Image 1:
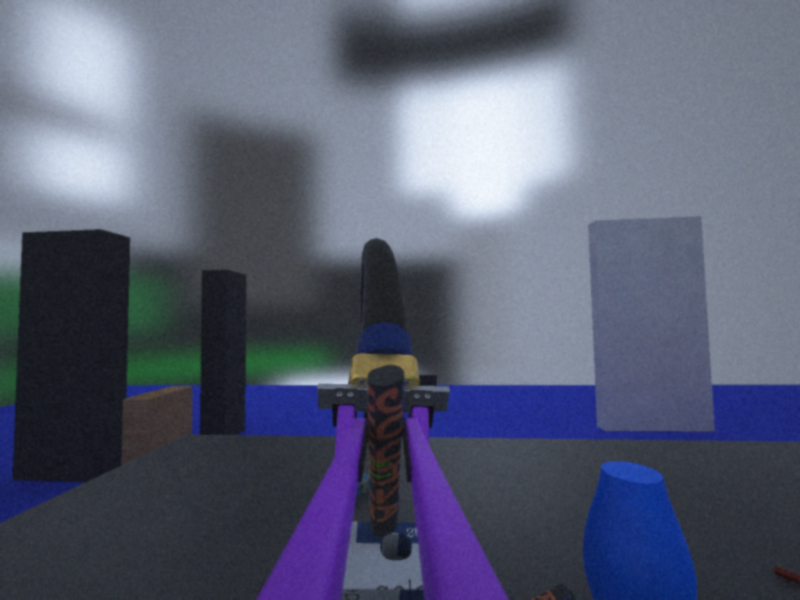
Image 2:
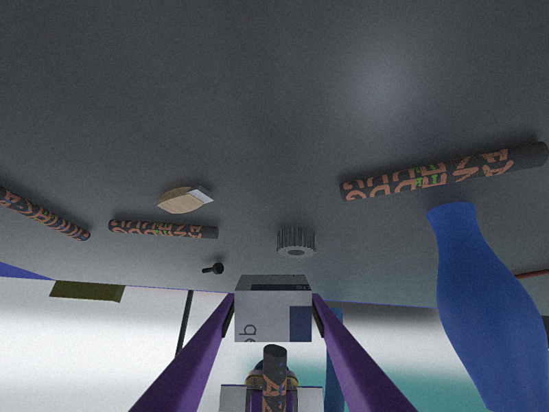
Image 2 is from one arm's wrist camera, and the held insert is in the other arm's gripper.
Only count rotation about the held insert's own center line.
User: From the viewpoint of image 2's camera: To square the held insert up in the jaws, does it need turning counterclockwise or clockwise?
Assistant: counterclockwise
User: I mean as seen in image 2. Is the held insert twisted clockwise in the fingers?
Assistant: yes
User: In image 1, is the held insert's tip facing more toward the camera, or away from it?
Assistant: away
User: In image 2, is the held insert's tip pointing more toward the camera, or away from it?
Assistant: toward
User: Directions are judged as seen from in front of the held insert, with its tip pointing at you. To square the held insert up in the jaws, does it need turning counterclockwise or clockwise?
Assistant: counterclockwise
